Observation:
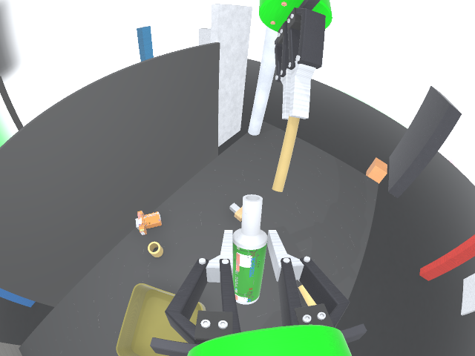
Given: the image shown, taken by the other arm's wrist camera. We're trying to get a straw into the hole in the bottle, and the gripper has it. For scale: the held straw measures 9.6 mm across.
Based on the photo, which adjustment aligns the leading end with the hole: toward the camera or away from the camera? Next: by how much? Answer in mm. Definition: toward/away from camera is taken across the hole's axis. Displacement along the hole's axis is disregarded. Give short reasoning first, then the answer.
Leading end at (277, 190), hole at (252, 198)
Gap along the axis ≈ 2.3 mm
Pushed straight in, it lands at (277, 192)
Its miss has a component of 7.3 px away from the camera
Scale that way ≈ 0.42 px/mm
Offset = 7.3 / 0.42 = 17.4 mm
Answer: Toward, 17.4 mm
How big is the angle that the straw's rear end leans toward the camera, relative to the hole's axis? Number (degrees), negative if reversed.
-7
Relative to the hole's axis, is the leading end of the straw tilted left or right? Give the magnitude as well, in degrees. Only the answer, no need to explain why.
Left, 9 deg
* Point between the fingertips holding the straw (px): (294, 118)
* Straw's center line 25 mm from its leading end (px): (284, 162)
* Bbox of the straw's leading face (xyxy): [272, 188, 282, 191]
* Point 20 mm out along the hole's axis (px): (254, 173)
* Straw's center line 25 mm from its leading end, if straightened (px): (279, 161)
